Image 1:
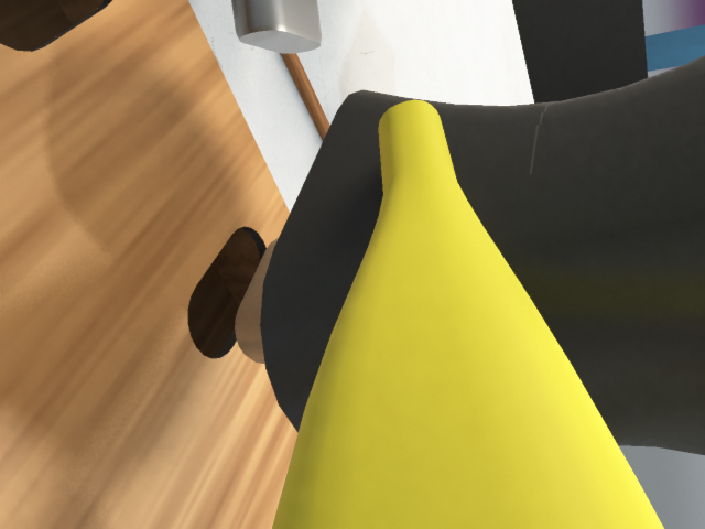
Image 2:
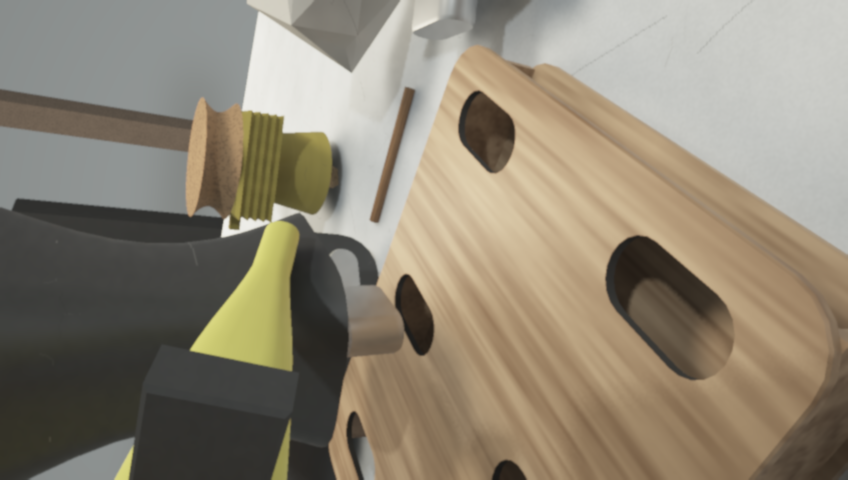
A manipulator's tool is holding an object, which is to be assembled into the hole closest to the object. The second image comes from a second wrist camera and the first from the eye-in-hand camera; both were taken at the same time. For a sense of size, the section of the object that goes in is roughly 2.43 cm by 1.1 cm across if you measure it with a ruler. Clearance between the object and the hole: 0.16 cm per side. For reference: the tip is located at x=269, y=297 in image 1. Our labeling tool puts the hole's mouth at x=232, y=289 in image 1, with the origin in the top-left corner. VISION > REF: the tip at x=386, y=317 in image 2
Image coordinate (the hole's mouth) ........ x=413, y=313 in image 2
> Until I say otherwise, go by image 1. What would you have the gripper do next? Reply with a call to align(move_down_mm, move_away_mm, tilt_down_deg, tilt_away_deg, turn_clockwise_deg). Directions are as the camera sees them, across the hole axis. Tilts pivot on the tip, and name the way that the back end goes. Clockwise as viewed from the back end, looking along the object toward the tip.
align(-1.6, 1.6, 2, 4, 8)
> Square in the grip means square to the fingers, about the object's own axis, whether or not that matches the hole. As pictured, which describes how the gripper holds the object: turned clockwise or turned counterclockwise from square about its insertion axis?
It's held turned counterclockwise from square.
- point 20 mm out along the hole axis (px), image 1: x=332, y=284
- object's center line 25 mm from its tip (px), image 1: x=402, y=284
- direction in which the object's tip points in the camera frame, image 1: [-0.86, 0.10, 0.50]
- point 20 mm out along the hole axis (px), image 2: x=345, y=311
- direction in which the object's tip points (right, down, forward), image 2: [0.89, 0.00, 0.46]
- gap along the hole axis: 9 mm
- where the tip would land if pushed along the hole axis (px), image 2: x=416, y=318
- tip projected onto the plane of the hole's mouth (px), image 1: x=227, y=299
